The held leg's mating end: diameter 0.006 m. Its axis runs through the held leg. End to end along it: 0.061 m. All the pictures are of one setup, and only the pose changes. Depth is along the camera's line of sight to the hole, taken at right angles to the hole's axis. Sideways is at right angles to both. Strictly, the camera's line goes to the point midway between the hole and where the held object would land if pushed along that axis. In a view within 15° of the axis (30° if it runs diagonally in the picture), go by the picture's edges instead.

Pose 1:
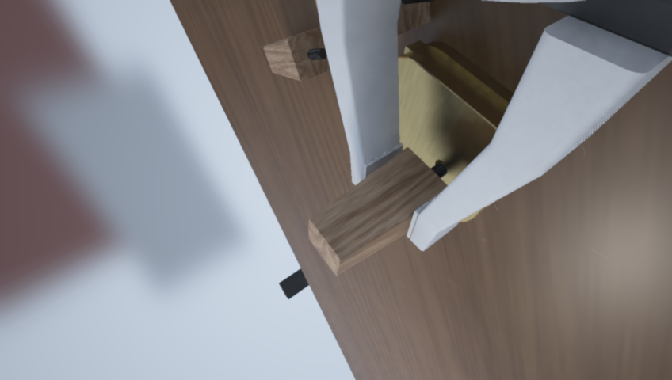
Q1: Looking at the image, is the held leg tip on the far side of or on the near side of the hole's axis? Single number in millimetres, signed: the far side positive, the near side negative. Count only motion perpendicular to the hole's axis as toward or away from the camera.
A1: -0.5
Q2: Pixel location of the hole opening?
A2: (441, 166)
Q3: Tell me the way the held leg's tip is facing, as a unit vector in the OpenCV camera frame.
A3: [0.79, -0.48, 0.37]
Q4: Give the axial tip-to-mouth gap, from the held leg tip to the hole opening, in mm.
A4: 0.6 mm

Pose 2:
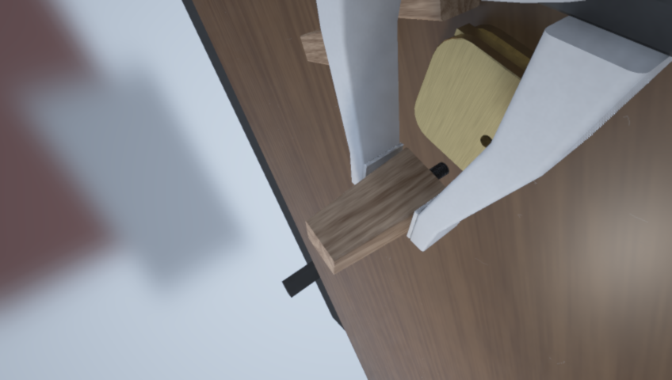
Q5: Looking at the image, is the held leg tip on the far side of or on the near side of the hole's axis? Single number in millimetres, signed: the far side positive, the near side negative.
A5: -2.4
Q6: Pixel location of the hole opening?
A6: (486, 141)
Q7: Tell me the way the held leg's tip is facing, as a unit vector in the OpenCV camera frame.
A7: [0.82, -0.50, 0.29]
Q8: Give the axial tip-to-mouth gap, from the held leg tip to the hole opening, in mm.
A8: 29.3 mm

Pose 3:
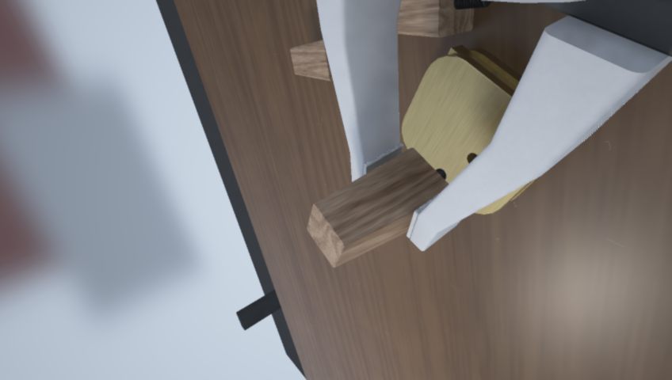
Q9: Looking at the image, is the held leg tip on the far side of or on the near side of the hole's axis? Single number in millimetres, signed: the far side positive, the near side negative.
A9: 0.7
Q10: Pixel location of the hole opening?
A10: (473, 159)
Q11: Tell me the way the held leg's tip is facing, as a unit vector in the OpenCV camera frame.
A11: [0.79, -0.37, 0.48]
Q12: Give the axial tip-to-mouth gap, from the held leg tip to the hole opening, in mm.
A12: 21.2 mm

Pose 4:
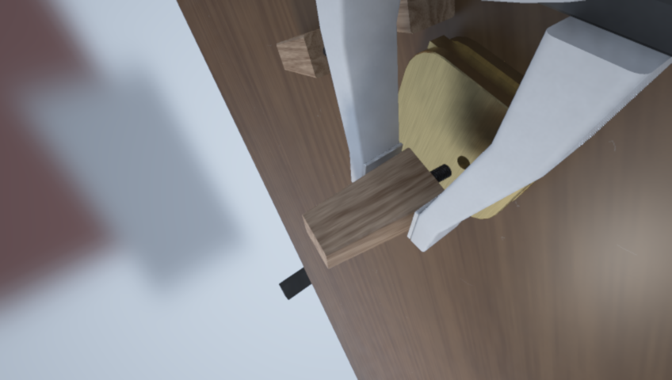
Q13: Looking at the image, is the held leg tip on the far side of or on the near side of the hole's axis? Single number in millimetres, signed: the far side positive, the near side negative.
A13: 0.4
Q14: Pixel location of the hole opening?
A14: (463, 162)
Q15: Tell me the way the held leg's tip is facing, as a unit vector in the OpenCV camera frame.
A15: [0.86, -0.45, 0.23]
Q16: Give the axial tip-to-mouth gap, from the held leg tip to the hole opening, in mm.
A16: 8.7 mm

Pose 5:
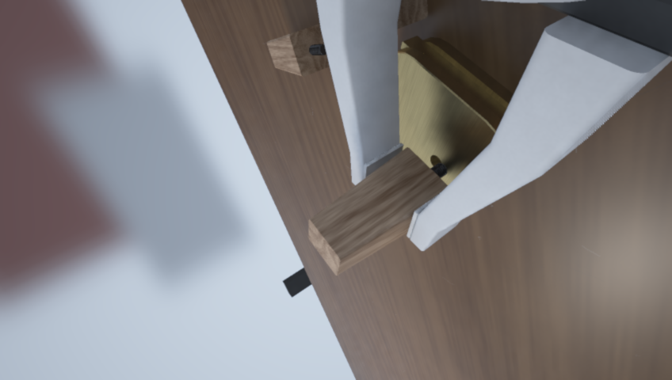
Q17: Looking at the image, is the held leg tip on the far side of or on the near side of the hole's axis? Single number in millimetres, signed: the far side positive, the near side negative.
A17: -1.3
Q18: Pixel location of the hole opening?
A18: (435, 161)
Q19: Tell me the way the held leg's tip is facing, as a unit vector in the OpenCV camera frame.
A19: [0.79, -0.48, 0.37]
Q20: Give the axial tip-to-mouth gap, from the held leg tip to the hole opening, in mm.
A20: 0.2 mm
